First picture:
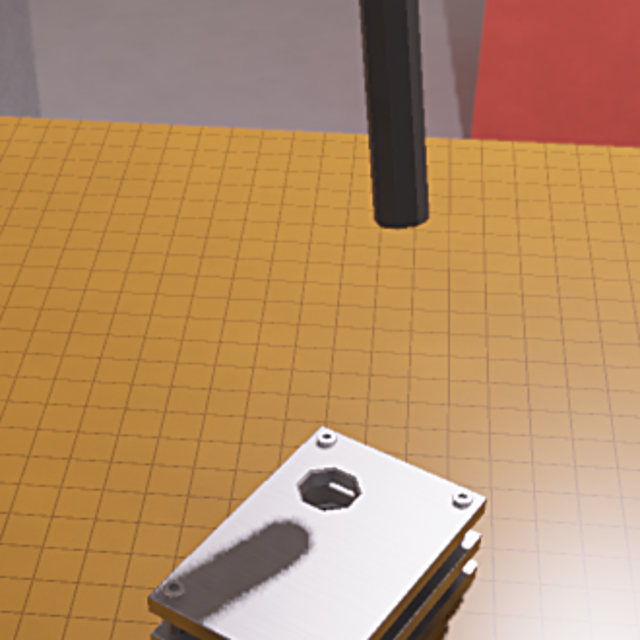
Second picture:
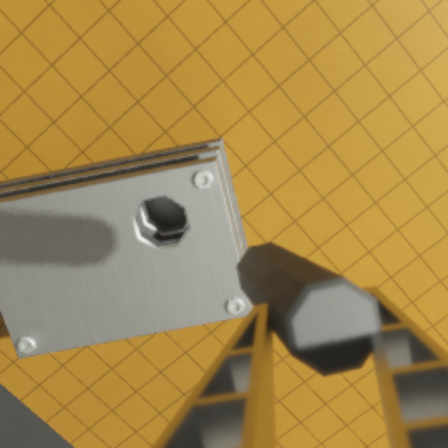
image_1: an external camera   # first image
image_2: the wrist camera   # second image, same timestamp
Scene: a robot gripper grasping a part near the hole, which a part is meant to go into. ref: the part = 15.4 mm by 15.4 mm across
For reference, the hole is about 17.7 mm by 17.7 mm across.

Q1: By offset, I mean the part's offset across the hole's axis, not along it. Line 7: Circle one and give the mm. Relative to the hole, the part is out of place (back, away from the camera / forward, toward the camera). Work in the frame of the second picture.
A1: Forward, toward the camera, 21 mm
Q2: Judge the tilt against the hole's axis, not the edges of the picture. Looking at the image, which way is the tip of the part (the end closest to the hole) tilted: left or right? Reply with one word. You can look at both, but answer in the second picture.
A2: left
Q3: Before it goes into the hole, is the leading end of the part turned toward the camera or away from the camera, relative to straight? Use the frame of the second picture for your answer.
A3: away
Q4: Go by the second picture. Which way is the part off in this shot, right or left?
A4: It's off to the right.
